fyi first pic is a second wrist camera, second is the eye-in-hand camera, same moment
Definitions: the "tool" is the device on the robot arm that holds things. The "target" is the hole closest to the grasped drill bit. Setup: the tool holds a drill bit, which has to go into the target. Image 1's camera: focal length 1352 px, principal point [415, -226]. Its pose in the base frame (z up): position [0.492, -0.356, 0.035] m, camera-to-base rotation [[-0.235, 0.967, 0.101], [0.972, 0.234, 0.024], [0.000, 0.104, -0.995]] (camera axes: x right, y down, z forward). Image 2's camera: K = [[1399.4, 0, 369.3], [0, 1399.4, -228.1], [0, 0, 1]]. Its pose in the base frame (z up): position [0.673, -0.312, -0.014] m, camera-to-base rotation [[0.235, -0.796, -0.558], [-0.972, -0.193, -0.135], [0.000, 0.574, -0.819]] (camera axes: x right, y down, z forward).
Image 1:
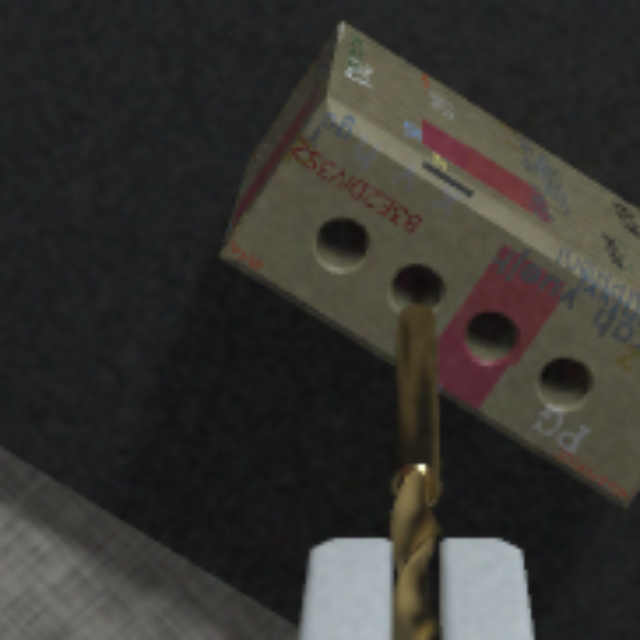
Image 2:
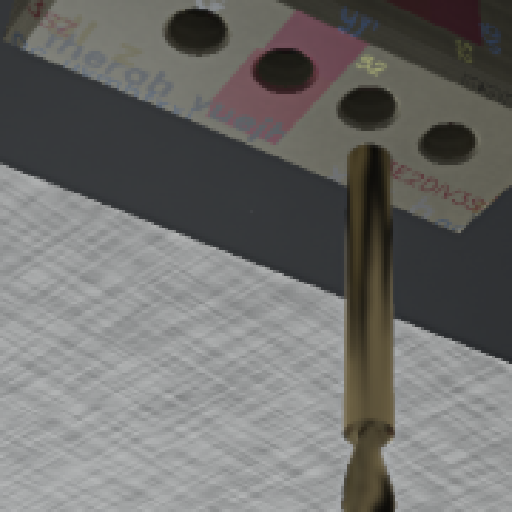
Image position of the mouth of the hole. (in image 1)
[416, 292]

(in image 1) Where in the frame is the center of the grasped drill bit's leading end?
[416, 320]

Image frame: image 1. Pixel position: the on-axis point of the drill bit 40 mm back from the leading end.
[416, 573]

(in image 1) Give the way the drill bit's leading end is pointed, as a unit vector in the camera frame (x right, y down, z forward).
[0.00, -0.11, 0.99]

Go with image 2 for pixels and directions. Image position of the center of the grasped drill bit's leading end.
[368, 155]

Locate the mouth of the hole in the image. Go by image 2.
[368, 108]

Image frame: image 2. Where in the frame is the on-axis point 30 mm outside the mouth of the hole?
[368, 377]

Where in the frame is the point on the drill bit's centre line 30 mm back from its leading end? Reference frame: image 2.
[369, 445]

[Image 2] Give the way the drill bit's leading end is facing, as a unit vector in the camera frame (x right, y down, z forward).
[0.00, -0.57, 0.82]

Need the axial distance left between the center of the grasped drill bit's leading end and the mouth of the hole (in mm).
6.2 mm

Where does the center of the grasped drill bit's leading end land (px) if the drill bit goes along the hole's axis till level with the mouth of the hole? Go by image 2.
[369, 107]

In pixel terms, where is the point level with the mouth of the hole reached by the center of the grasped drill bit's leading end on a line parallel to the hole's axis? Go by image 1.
[416, 293]

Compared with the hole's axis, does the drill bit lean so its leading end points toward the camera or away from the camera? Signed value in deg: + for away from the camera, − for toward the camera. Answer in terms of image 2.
0.1
